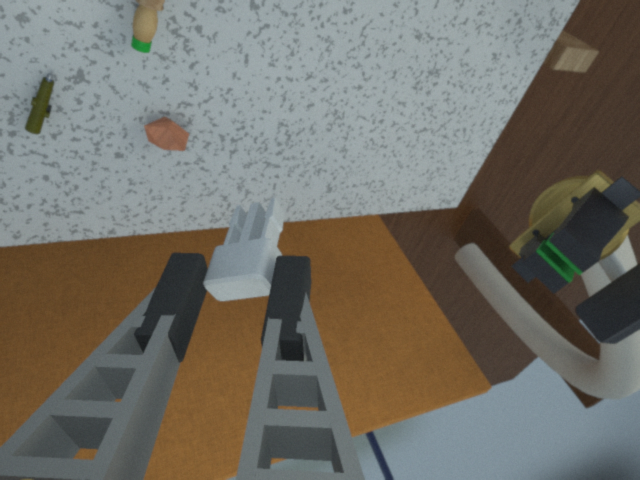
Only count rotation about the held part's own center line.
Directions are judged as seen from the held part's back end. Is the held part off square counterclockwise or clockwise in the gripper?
counterclockwise
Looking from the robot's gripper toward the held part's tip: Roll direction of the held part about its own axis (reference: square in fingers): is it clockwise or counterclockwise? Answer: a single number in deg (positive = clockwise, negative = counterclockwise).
-20
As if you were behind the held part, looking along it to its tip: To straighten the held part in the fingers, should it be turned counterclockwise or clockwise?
clockwise
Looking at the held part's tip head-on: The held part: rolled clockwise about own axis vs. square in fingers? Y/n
yes
